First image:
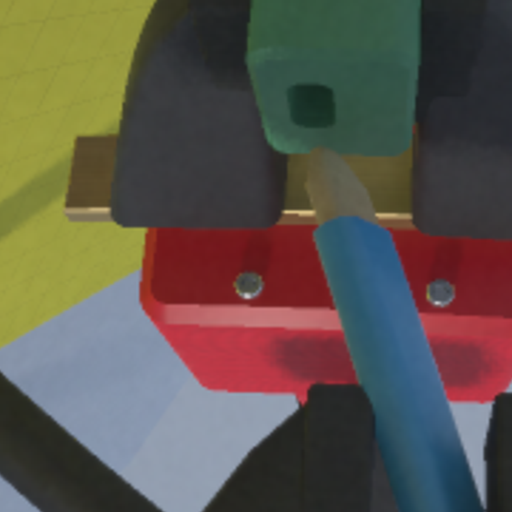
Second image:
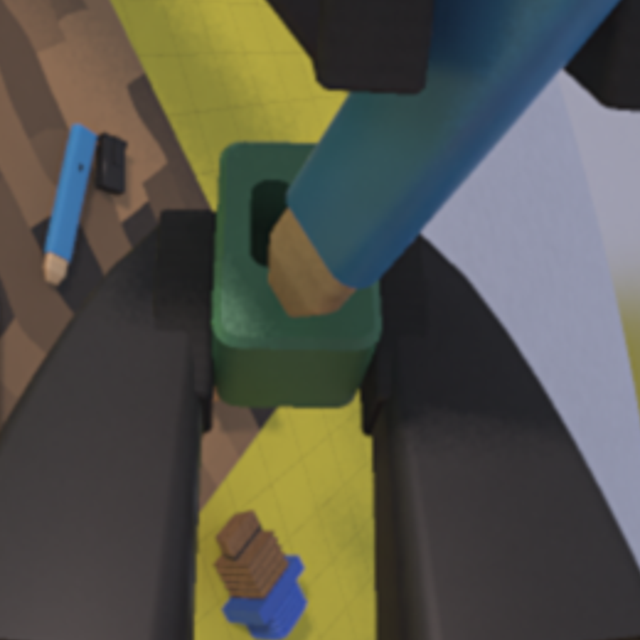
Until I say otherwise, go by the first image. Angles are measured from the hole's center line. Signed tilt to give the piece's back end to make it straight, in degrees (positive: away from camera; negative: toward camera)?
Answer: +7.6°

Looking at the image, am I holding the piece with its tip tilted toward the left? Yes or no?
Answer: Yes

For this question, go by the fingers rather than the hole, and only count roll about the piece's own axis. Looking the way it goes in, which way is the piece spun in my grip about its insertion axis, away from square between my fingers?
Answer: Counterclockwise

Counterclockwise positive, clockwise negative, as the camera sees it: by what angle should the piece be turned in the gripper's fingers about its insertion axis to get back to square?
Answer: -31.5°

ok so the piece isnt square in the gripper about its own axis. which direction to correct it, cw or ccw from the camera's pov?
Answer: cw

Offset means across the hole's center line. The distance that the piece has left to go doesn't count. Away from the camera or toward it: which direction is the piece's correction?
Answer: Toward the camera.

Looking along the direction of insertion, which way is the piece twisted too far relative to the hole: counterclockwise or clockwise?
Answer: counterclockwise

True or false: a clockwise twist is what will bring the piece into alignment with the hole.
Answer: True

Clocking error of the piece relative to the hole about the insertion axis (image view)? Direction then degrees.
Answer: CCW 30.4 deg

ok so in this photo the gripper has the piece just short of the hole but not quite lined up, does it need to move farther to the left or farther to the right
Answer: farther to the left

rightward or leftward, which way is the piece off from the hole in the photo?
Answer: rightward

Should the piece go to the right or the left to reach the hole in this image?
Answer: The left
